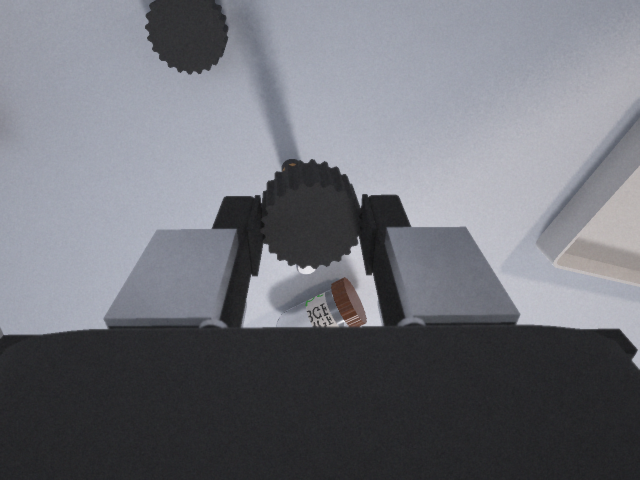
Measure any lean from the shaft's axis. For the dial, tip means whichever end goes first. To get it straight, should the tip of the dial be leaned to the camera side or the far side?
Lean it 2° to the camera side.
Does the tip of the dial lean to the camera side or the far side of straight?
It leans to the far side, by 2°.
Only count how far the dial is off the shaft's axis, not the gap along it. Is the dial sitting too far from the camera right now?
No
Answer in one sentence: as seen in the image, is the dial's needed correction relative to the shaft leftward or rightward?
Its needed correction is leftward.
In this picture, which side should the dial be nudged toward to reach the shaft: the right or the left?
It should be nudged toward the left.
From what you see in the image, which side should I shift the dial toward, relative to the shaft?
The left
